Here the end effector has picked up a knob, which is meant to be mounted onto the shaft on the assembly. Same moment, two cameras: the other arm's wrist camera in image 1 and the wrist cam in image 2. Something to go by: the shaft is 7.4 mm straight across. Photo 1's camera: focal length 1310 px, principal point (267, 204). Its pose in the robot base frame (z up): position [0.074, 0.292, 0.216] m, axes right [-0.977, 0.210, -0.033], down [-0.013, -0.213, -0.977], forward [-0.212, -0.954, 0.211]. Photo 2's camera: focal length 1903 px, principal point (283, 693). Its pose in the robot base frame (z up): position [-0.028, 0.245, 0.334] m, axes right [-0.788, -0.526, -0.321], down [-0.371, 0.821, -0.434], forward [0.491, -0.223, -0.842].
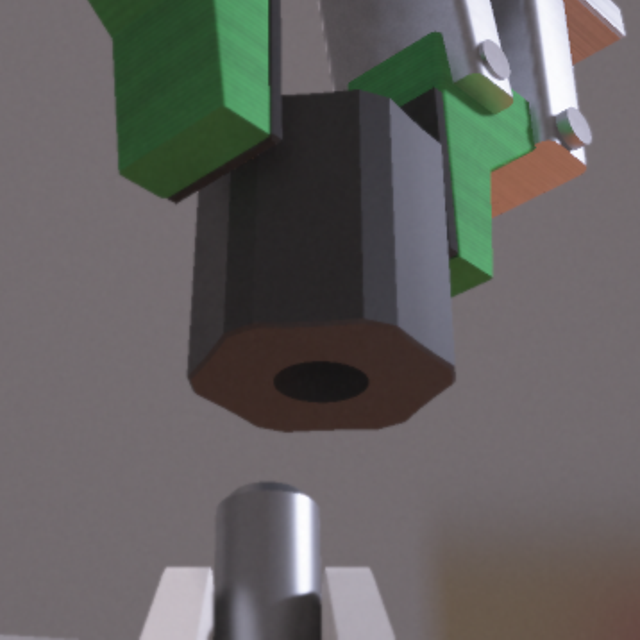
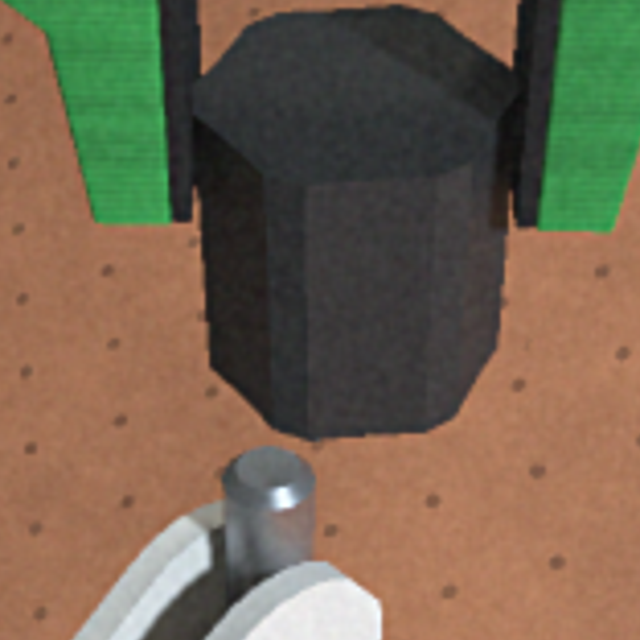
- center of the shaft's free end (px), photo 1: (267, 496)
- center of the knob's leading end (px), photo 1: (321, 382)
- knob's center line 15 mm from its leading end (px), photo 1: (320, 225)
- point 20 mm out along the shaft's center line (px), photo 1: (267, 263)
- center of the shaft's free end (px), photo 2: (268, 467)
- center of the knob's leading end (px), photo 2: (352, 348)
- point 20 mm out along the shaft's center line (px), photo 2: (265, 254)
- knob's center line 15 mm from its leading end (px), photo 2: (353, 177)
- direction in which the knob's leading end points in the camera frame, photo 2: [0.02, 0.64, 0.77]
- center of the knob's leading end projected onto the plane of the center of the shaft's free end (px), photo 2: (349, 467)
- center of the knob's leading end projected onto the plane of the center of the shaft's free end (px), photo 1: (324, 521)
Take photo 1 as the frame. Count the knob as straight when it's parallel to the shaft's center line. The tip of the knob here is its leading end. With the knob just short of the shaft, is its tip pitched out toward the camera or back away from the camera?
Back away from the camera
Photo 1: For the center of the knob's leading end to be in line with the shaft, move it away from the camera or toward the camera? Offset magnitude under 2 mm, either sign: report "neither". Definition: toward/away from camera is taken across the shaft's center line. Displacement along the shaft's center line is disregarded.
toward
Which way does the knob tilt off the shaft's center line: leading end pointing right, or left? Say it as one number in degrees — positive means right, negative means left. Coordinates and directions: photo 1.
-1
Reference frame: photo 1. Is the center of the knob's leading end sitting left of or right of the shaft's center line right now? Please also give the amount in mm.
4.2 mm right
